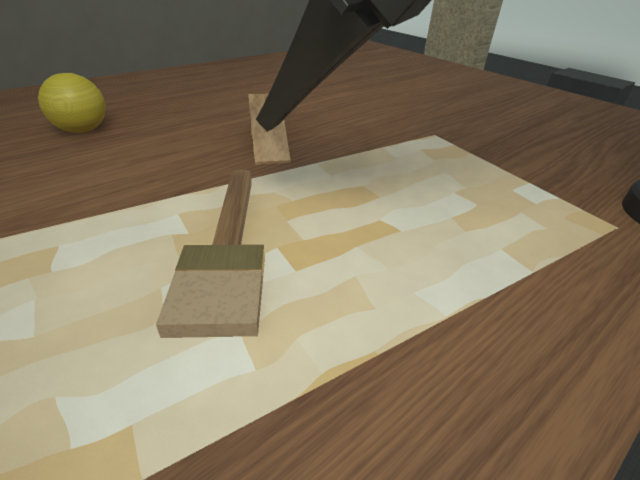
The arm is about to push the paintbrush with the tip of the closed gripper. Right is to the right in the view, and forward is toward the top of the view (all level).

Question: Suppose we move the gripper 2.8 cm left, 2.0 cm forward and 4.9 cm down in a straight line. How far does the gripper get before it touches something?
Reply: All the way
